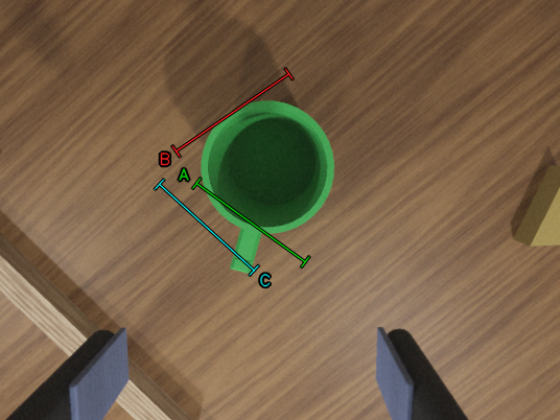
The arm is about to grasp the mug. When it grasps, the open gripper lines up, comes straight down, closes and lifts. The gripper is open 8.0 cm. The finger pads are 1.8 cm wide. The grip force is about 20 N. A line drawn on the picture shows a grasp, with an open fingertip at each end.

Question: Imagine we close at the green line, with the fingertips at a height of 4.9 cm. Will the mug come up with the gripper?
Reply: Yes.
